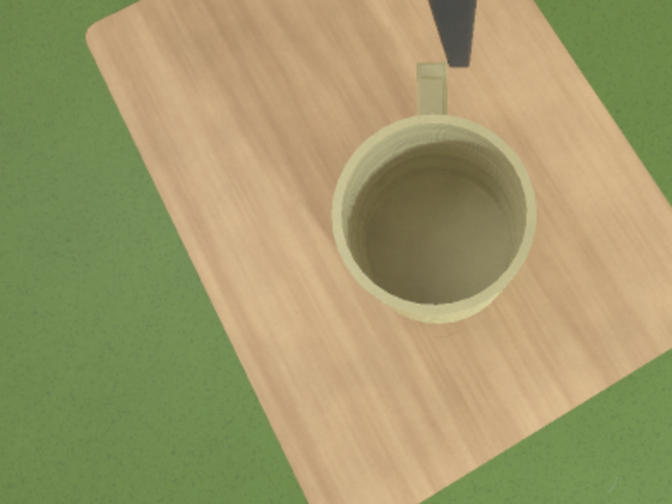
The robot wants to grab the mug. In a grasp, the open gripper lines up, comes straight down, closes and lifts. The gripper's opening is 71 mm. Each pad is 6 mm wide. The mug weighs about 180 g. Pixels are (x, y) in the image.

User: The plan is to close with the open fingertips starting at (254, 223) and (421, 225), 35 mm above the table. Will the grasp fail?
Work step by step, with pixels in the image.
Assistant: Way in: clear.
The fingers overlap it by 41 mm from their tips.
Width at the pads: 4 mm
Once gripped, the pads press on it head-on.
Weight: about 180 g
Center of mass: (436, 218), 35 mm horizontally from the middle of where it's gripped
The pads can hold that.
Answer: No
